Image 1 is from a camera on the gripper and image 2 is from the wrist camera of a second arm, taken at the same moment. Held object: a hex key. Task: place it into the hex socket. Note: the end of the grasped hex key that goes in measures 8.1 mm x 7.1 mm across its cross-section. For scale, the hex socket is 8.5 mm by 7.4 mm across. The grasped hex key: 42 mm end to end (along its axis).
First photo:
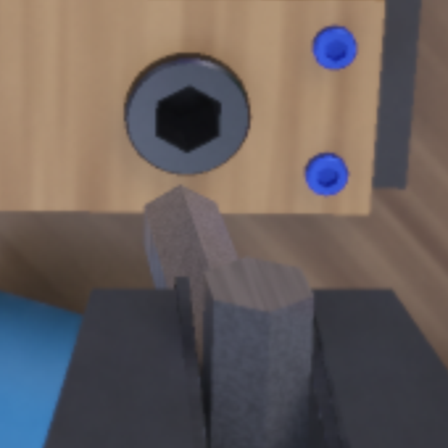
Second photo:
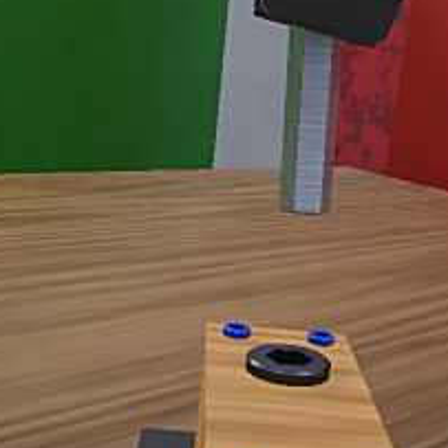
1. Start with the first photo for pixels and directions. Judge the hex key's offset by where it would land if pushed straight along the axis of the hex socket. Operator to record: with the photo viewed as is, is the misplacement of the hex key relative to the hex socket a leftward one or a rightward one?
Leftward

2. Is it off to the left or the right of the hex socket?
left

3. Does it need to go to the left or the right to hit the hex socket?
right

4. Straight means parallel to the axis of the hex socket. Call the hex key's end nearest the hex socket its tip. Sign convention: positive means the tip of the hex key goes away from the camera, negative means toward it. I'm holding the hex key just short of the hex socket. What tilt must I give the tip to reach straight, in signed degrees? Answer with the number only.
-2

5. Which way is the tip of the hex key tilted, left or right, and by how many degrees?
Left, 5 degrees

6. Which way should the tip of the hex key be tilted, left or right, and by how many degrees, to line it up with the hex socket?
Right, 5 degrees

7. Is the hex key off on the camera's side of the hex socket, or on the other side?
the camera's side
